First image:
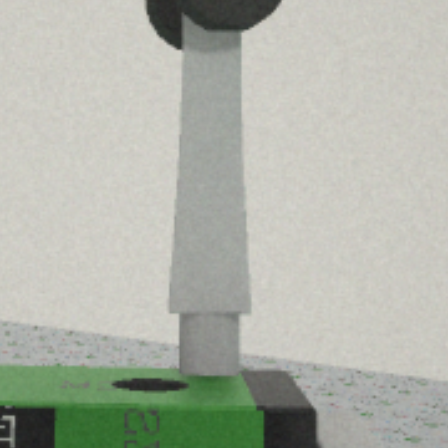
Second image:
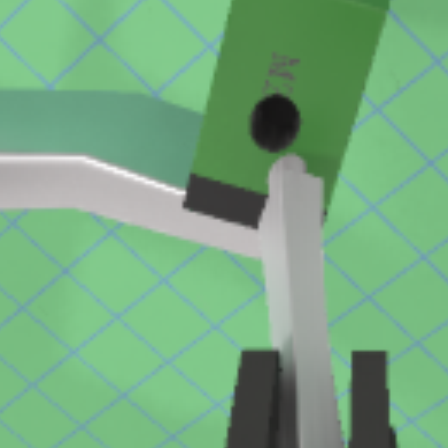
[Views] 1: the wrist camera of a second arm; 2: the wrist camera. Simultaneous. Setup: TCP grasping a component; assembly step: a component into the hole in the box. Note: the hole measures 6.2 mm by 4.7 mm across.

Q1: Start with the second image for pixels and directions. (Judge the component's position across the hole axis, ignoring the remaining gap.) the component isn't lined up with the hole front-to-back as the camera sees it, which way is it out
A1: back, away from the camera
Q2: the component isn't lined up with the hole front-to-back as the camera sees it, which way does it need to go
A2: forward, toward the camera
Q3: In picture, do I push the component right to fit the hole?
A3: No
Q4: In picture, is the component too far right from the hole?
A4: Yes
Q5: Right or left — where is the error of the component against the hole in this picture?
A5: Right
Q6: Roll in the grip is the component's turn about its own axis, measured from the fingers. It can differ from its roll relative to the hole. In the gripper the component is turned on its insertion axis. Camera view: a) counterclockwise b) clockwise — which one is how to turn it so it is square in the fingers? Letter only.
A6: a
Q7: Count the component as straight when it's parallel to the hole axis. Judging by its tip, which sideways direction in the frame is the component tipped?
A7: Left
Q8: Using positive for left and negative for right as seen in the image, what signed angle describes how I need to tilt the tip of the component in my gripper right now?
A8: -10°
